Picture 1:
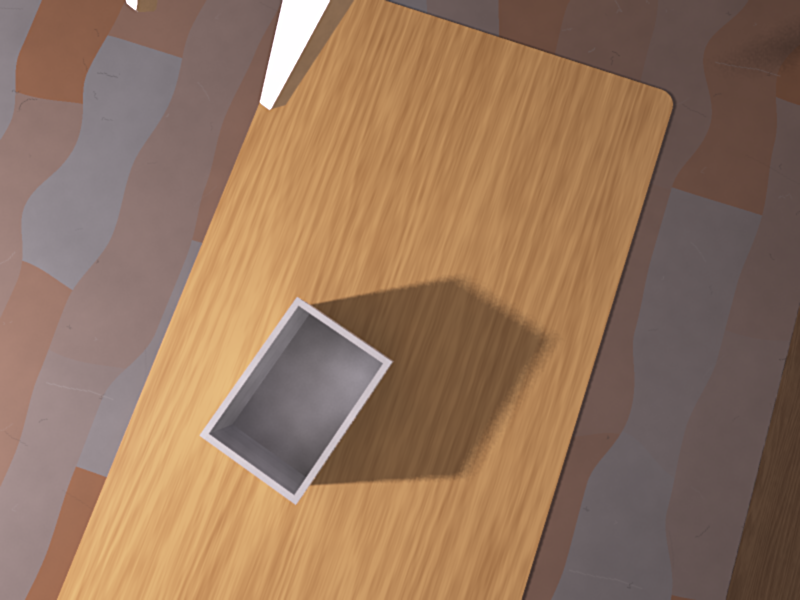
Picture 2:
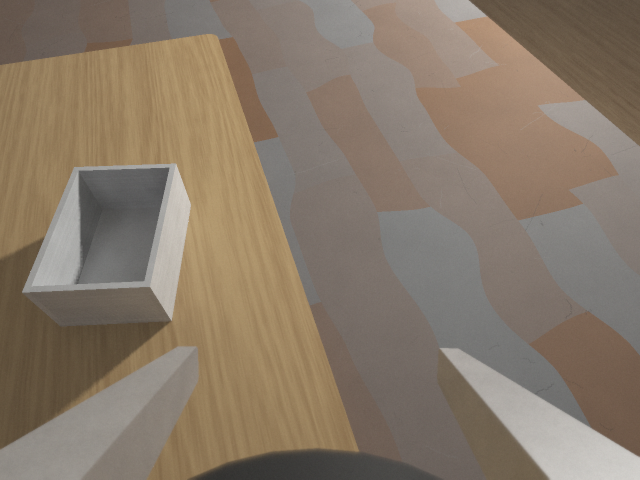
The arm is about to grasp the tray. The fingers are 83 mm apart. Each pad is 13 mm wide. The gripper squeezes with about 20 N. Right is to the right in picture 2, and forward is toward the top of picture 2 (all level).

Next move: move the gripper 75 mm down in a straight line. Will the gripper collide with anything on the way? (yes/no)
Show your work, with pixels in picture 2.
Path of the gripper's tip: (318, 363) to (317, 418)
Height above the table: 118 mm to 43 mm
Nothing is in the way.
Answer: no
